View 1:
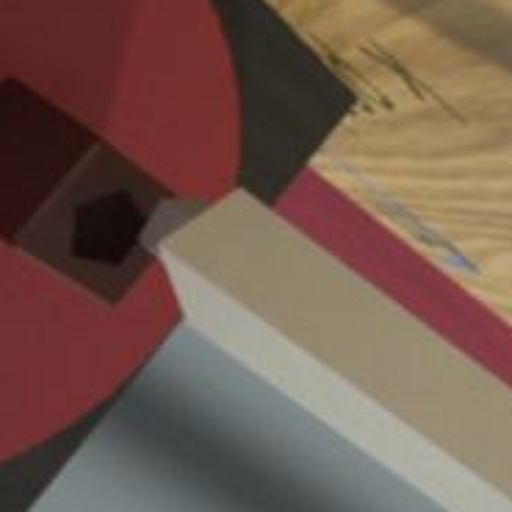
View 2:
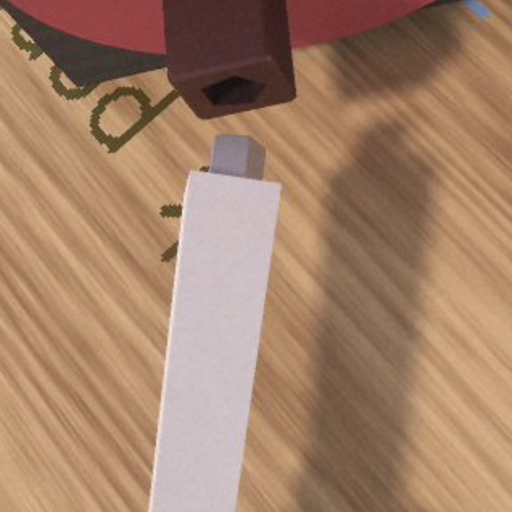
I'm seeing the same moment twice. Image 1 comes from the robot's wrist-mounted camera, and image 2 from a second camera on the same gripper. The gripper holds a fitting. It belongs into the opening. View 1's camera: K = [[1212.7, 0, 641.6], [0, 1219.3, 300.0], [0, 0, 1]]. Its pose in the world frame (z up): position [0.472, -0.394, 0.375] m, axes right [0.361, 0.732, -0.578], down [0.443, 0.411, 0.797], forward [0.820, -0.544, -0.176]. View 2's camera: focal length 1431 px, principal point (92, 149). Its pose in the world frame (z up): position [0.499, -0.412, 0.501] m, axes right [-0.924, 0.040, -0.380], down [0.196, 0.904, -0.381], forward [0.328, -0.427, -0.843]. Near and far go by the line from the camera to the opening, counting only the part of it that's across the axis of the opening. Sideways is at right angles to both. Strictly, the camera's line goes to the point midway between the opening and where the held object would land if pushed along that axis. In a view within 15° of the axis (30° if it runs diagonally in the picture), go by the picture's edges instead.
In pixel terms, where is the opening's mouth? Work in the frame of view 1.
(109, 228)
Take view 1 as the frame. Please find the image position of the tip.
(170, 225)
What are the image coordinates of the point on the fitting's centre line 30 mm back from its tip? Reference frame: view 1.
(460, 436)
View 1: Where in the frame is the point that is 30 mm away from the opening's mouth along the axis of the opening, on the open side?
(341, 408)
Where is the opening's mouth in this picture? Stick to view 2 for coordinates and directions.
(233, 91)
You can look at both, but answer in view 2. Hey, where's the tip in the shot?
(237, 143)
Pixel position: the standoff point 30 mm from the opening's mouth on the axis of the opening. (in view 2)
(260, 383)
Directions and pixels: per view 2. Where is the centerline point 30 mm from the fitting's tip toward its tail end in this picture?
(199, 439)
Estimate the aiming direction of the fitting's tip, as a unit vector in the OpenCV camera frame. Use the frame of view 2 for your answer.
[0.15, -0.92, 0.35]
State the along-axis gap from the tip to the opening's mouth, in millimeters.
4 mm
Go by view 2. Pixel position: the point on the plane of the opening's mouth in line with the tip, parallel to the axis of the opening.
(233, 105)
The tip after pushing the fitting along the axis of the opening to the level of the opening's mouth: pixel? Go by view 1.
(142, 204)
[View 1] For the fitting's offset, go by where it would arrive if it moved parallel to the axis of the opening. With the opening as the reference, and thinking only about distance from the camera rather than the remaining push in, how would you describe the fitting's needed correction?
Closer to the camera
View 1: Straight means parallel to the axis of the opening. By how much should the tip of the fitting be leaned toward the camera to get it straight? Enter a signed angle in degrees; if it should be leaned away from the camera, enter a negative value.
-12°
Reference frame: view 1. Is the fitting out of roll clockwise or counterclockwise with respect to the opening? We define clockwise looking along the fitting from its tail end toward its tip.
Clockwise
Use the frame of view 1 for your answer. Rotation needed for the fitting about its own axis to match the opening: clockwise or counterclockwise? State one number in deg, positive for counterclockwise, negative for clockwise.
+24
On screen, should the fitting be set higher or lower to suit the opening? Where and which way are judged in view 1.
lower
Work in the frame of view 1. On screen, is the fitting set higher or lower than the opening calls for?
higher
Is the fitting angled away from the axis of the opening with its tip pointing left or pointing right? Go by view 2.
Right
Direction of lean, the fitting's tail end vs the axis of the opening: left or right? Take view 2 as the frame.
Left
